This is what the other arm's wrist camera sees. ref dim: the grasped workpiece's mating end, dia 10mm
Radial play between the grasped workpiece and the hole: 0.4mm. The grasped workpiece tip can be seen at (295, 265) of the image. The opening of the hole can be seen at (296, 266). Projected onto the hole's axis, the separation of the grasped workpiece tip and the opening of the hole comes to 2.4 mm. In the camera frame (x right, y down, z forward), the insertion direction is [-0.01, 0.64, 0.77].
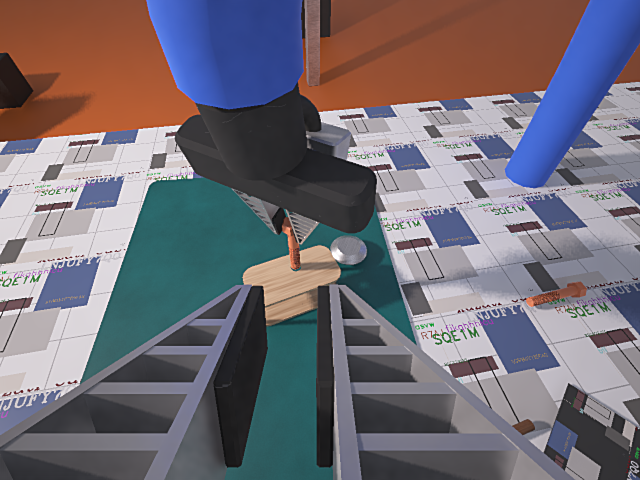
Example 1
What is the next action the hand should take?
It's lined up and straight, so push it straight in.
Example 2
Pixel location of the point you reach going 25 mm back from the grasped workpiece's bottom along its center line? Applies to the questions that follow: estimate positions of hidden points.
(294, 250)
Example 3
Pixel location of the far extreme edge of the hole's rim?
(295, 262)
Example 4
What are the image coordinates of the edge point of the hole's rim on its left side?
(290, 267)
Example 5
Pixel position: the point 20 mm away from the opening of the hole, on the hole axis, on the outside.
(294, 255)
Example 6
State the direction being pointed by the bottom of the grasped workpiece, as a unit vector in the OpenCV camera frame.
[-0.01, 0.64, 0.77]
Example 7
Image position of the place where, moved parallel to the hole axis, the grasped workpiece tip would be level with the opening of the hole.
(295, 267)
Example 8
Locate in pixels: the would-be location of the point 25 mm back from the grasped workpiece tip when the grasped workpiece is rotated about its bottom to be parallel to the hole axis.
(294, 250)
